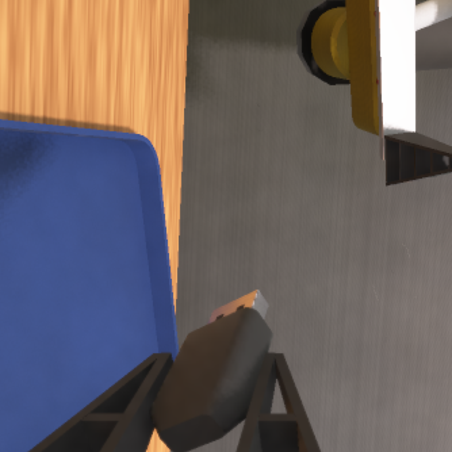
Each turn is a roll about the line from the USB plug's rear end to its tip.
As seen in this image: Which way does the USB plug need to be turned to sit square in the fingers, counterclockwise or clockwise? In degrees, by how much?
Clockwise, 27°

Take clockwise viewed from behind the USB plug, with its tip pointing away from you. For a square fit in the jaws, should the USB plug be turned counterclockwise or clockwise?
Clockwise

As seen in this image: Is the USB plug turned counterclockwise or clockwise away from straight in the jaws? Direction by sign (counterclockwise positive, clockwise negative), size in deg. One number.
27
